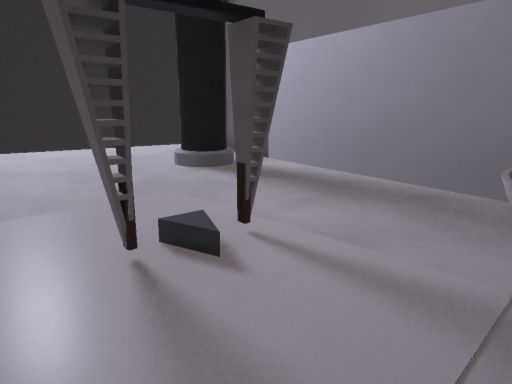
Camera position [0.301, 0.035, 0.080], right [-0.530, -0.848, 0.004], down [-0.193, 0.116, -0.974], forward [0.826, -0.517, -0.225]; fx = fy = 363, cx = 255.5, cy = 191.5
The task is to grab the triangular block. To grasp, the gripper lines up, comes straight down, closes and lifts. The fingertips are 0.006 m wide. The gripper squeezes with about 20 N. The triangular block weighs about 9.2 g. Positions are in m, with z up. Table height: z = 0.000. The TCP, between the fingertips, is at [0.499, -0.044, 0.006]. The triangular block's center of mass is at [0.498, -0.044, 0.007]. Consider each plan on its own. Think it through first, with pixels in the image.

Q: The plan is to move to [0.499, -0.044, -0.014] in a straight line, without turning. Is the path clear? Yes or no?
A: Path of the gripper's tip: [192, 233] to [194, 263]
Height above the table: 0.006 m to -0.014 m
After 0.006 m, a finger hits the table at [130, 260].
Answer: No

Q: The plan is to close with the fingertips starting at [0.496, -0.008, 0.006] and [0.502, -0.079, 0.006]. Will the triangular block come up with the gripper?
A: Open fingertips: [135, 246] and [240, 222]
Their height above the table: 0.006 m
Way in: clear.
The fingers overlap it by 0.009 m from their tips.
Width at the pads: 0.024 m
Once gripped, the pads press on it about 20° from head-on.
Weight: about 9.2 g
Center of mass: [193, 230], 0.001 m horizontally from the middle of where it's gripped
The pads can hold that.
Answer: Yes.

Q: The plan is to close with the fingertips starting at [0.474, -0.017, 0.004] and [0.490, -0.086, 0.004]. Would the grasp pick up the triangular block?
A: Open fingertips: [164, 259] and [259, 227]
Their height above the table: 0.004 m
Way in: clear.
The fingers overlap it by 0.011 m from their tips.
Width at the pads: 0.009 m
Once gripped, the pads press on it about 20° from head-on.
Weight: about 9.2 g
Center of mass: [193, 230], 0.017 m horizontally from the middle of where it's gripped
The pads can hold that.
Answer: Yes.

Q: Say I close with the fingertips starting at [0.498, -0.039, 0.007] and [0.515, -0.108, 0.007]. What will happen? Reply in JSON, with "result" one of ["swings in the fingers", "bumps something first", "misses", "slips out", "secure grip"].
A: Open fingertips: [185, 233] and [266, 210]
Their height above the table: 0.007 m
Way in: a finger hits the triangular block at [174, 221].
Answer: {"result": "bumps something first"}

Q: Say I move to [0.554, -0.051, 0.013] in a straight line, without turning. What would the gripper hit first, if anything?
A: Path of the gripper's tip: [192, 233] to [172, 201]
Height above the table: 0.006 m to 0.013 m
Nothing is in the way.
Answer: Nothing

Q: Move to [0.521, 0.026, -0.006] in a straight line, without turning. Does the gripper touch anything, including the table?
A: Path of the gripper's tip: [192, 233] to [63, 263]
Height above the table: 0.006 m to -0.006 m
After 0.024 m, a finger hits the triangular block at [202, 210].
Answer: Yes.
